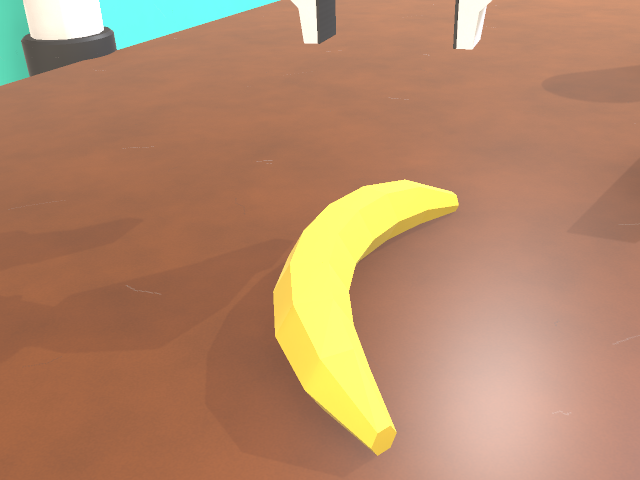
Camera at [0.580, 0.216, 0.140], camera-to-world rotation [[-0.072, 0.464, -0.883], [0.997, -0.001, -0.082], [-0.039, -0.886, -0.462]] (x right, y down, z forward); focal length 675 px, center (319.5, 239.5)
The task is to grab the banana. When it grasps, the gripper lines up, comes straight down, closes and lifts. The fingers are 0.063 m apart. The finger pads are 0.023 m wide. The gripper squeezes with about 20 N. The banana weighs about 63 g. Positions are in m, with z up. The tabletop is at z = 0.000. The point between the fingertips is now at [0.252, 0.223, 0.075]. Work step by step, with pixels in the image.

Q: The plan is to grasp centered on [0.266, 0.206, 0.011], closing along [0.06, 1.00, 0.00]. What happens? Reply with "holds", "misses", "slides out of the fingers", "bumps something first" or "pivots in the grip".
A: Open fingertips: [294, 176] and [420, 177]
Their height above the table: 0.011 m
Way in: clear.
Between the pads: nothing. They close 0.004 m to the side of it.
Answer: misses
